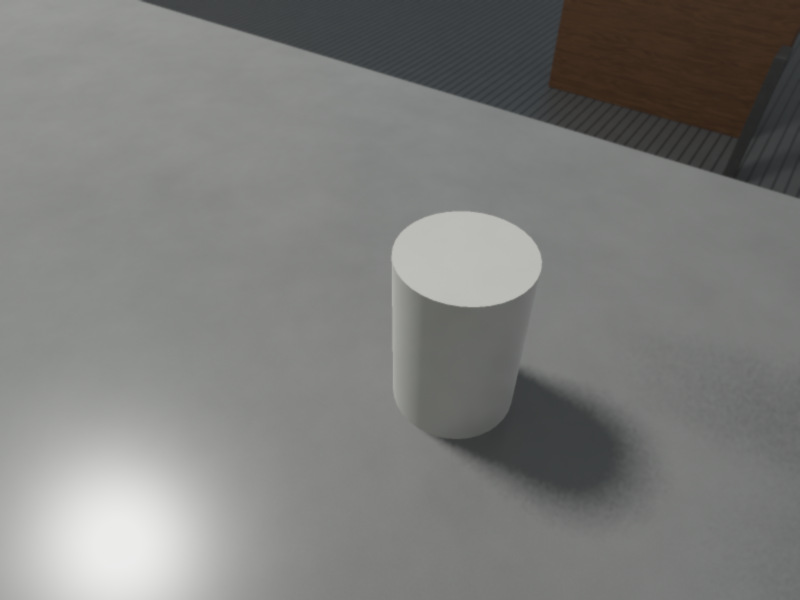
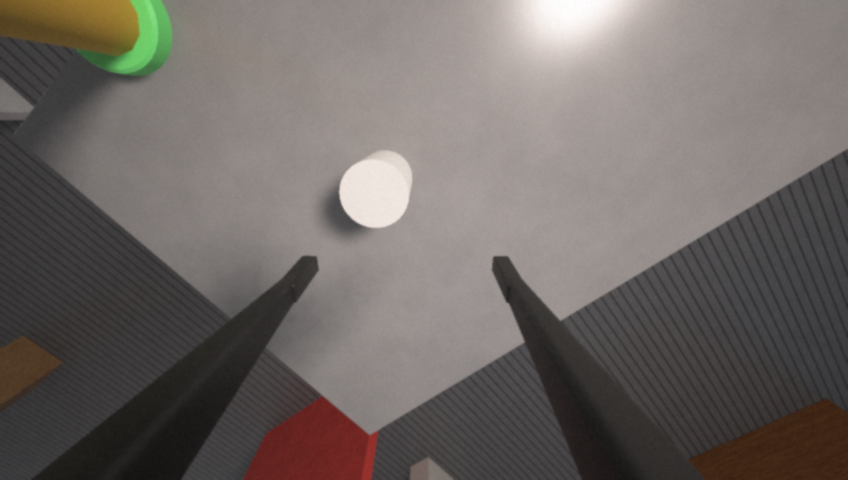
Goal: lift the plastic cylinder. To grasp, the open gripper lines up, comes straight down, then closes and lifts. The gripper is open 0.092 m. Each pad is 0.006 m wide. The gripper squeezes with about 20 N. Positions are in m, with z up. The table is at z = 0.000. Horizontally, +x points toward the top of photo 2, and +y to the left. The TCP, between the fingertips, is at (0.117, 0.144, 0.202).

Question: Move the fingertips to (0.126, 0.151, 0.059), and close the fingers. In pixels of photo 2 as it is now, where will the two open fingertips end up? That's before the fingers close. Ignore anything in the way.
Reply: (357, 191) and (454, 191)

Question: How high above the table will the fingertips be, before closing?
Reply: 0.059 m

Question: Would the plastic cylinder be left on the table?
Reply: Yes.
